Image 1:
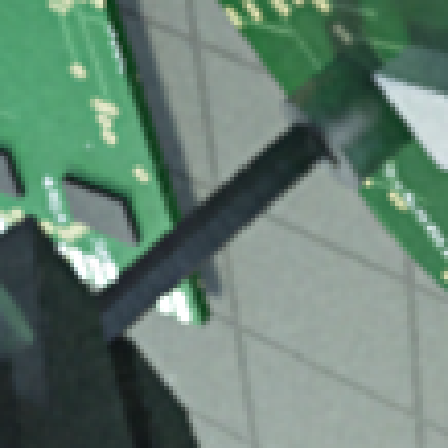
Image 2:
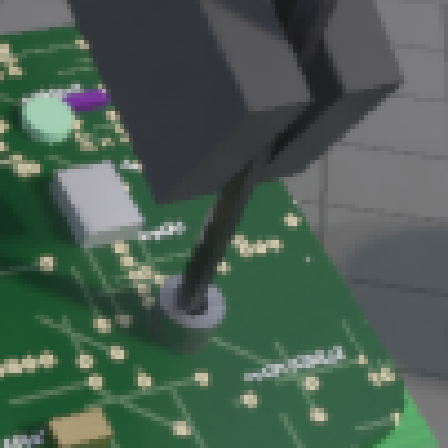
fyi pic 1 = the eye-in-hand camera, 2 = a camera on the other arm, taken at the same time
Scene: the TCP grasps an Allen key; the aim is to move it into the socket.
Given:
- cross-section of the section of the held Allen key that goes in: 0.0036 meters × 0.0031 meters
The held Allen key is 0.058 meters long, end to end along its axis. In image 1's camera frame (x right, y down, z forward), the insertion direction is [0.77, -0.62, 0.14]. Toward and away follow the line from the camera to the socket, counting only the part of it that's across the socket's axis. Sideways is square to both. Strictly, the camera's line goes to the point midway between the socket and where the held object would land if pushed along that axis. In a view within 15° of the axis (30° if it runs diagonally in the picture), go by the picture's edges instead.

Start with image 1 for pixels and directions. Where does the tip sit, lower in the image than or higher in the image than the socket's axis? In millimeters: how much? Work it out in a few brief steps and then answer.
Tip at (311, 139), socket at (319, 145)
Gap along the axis ≈ 0.2 mm
Pushed straight in, it lands at (313, 137)
Its miss has a component of 9.4 px up in the image
Scale that way ≈ 14.55 px/mm
Offset = 9.4 / 14.55 = 0.6 mm
So: 0.6 mm higher
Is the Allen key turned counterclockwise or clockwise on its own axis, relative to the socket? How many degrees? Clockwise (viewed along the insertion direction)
Can't tell exactly from this view: somewhere between 26° clockwise and 8° counterclockwise. A closer look or another angle would help.
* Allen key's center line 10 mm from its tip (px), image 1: (205, 231)
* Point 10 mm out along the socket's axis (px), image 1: (212, 237)
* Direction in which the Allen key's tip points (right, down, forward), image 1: [0.77, -0.62, 0.17]
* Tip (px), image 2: (187, 300)
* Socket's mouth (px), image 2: (192, 301)
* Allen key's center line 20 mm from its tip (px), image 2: (236, 187)
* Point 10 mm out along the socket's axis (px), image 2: (218, 248)
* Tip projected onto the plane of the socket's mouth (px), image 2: (186, 301)
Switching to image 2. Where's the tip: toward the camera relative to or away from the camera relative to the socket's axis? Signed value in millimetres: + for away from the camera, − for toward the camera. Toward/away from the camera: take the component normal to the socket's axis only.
-0.5
